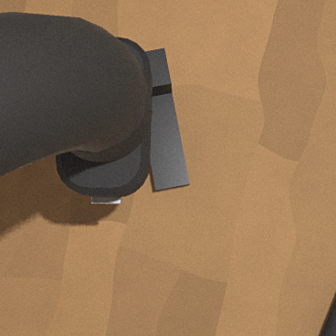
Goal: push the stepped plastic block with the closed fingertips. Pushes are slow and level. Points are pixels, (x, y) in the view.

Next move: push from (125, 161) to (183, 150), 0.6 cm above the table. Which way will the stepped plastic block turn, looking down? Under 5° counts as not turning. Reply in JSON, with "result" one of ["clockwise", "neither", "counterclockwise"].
{"result": "counterclockwise"}
